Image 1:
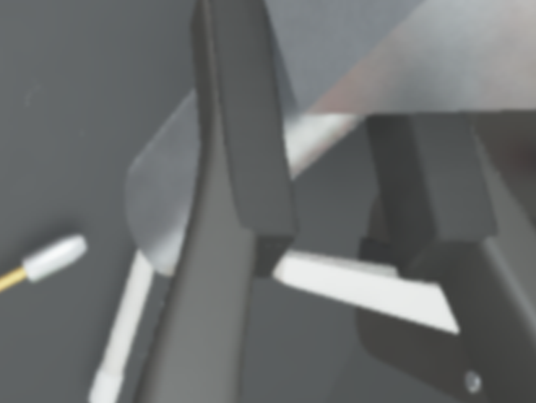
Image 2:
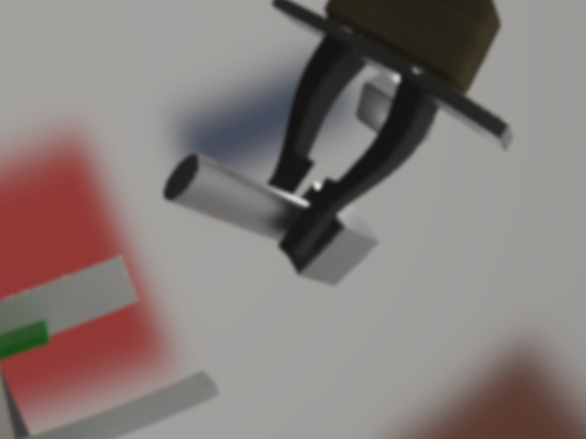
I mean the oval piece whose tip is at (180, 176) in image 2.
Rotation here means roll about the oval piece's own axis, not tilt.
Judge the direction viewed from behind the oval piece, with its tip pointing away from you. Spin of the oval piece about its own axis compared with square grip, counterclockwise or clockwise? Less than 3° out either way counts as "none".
counterclockwise
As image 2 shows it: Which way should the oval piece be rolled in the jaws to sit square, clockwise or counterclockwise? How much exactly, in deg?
counterclockwise, 9°
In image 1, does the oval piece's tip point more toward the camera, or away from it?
away
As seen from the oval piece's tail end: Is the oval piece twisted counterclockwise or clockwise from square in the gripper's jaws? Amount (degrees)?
counterclockwise, 9°
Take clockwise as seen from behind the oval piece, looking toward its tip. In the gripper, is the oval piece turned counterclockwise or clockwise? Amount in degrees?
counterclockwise, 9°
